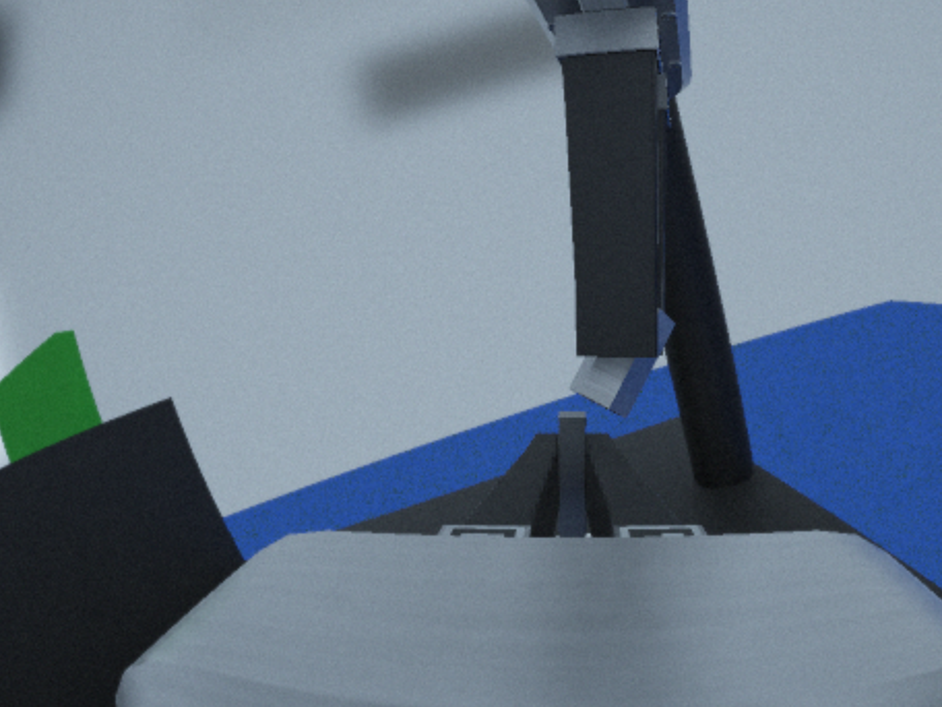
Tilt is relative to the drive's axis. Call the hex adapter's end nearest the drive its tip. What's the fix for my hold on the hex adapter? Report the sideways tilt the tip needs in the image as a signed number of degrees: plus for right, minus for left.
27°
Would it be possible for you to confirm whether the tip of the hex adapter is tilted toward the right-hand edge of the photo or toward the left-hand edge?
It is tilted toward the left-hand edge.
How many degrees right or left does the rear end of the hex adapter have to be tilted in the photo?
27° left.
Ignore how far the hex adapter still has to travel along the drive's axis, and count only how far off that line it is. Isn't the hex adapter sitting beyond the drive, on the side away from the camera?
No
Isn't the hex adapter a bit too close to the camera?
Yes
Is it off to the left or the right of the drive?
right
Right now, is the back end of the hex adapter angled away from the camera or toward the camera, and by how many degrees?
Away from the camera, 11 degrees
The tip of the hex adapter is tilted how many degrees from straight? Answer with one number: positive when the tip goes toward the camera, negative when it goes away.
+11°
